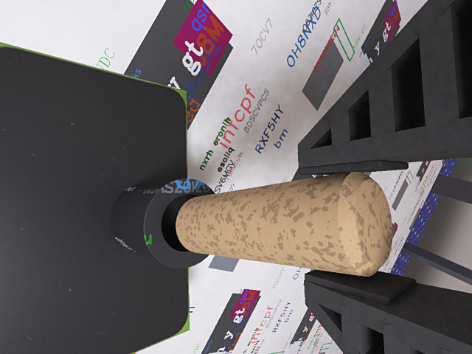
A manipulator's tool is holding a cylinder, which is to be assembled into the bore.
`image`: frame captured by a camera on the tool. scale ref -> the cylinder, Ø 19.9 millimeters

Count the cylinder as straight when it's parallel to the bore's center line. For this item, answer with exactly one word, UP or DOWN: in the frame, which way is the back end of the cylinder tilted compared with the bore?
UP
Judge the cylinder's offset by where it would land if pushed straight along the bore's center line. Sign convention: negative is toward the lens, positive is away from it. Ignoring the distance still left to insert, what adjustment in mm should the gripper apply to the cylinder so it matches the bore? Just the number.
1
